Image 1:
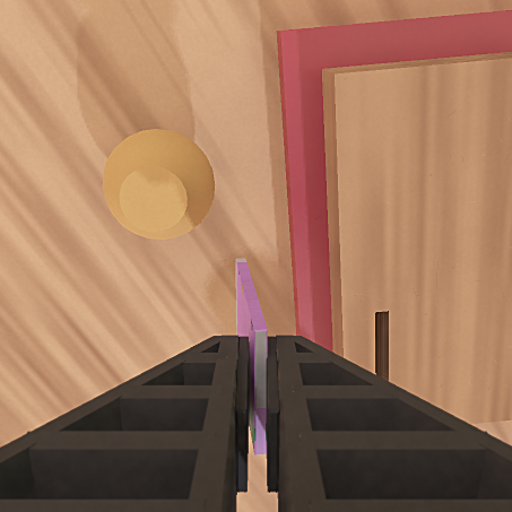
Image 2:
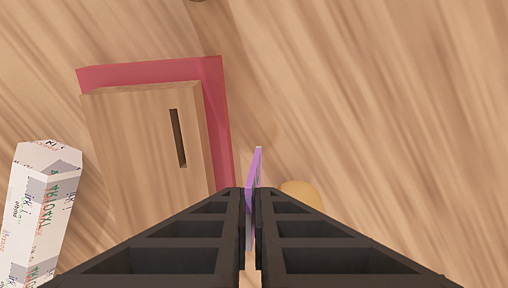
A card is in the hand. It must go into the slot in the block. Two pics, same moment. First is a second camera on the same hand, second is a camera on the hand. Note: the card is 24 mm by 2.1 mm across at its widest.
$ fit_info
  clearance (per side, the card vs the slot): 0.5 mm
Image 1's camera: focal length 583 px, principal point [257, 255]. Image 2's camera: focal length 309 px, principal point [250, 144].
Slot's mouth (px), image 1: [382, 360]
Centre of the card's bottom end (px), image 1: [241, 310]
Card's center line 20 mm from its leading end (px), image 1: [252, 358]
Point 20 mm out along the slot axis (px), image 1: [407, 415]
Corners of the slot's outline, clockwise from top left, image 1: [374, 312], [389, 310], [388, 406], [375, 407]
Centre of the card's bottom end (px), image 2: [258, 173]
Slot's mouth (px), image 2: [178, 139]
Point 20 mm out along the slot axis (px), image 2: [162, 161]
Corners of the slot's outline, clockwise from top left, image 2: [168, 109], [176, 108], [187, 167], [179, 168]
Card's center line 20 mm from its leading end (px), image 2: [252, 200]
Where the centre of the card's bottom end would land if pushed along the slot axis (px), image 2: [258, 172]
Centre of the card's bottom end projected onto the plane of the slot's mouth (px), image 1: [241, 309]

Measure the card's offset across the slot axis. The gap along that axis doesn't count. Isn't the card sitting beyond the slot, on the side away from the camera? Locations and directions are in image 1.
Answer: No

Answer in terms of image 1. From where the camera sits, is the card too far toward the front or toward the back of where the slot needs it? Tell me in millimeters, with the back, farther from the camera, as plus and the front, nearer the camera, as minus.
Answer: -22 mm

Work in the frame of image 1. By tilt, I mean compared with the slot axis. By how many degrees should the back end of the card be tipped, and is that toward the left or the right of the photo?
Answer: 4.4°, toward the left.

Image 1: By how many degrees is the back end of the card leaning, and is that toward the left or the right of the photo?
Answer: 4.4°, toward the right.

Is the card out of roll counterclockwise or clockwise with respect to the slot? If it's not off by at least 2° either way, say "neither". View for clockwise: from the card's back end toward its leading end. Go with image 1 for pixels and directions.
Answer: Clockwise

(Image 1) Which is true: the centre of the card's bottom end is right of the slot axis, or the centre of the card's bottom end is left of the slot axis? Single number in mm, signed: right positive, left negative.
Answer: -27

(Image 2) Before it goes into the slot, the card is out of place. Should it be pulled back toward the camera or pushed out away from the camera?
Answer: Pulled back

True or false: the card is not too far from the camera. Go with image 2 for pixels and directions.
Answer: False
